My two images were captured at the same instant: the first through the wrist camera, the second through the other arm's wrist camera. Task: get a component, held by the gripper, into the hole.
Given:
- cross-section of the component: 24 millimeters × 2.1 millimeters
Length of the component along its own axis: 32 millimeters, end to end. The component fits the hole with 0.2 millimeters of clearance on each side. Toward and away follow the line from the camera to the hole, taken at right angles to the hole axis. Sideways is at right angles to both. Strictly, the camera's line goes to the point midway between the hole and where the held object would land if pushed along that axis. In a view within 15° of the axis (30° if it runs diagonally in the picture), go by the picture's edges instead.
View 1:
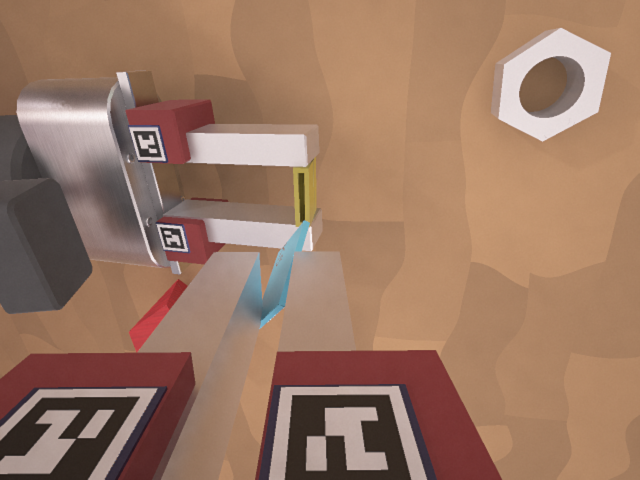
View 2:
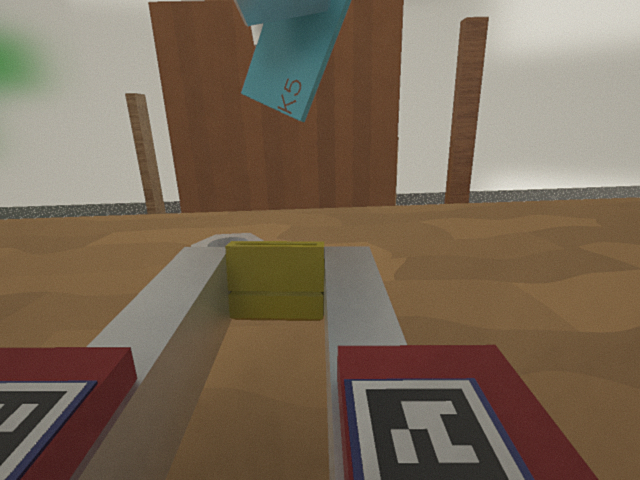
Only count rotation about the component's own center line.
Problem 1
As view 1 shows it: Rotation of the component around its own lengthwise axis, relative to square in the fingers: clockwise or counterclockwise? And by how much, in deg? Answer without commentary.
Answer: 27° clockwise
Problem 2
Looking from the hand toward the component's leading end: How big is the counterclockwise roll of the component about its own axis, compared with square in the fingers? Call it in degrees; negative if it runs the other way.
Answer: -27
